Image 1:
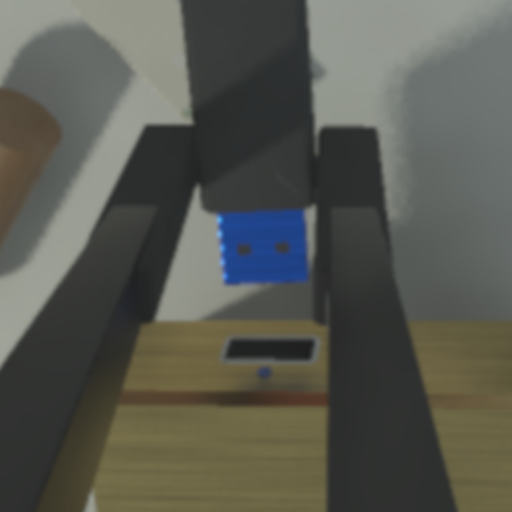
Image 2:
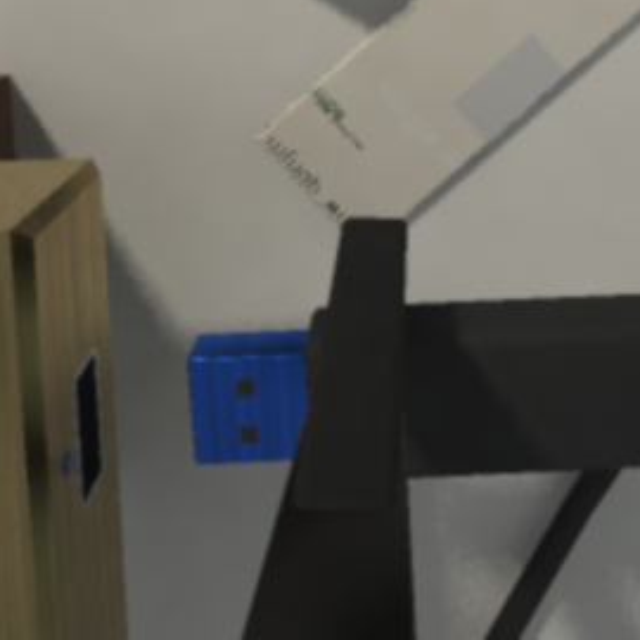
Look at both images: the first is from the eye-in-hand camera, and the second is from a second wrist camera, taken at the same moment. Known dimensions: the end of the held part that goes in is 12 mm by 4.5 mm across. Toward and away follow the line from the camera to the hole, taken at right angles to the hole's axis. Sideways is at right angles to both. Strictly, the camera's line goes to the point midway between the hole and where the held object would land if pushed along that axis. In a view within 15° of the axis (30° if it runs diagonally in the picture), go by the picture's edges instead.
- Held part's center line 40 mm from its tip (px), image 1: (245, 7)
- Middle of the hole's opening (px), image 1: (270, 349)
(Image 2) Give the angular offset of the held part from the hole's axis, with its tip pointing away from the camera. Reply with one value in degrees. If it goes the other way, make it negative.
0
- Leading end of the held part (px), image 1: (267, 276)
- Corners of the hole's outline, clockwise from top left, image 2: (94, 351), (101, 470), (82, 506), (74, 380)
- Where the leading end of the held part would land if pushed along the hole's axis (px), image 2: (101, 403)
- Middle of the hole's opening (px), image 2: (88, 427)
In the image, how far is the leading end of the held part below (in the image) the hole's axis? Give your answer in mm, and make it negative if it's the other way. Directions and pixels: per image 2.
-2.1
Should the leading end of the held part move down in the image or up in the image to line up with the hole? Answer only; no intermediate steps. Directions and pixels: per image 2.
Down
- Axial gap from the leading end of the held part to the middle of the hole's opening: 9.7 mm
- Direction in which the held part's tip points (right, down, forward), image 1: [0.05, 0.96, 0.28]
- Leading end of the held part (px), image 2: (196, 398)
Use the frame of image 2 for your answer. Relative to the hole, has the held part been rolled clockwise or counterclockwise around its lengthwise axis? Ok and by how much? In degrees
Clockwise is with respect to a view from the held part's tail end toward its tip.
Counterclockwise, 5 deg
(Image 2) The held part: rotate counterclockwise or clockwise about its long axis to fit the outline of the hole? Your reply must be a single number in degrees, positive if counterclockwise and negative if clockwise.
-5
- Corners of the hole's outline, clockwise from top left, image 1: (230, 338), (316, 338), (312, 360), (223, 360)
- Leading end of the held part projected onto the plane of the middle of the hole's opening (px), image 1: (272, 334)
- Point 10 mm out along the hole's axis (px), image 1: (265, 287)
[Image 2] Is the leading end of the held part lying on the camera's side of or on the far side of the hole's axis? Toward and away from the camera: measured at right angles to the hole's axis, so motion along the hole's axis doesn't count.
Far side
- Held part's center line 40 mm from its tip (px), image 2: (581, 381)
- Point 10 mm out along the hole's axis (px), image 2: (190, 422)
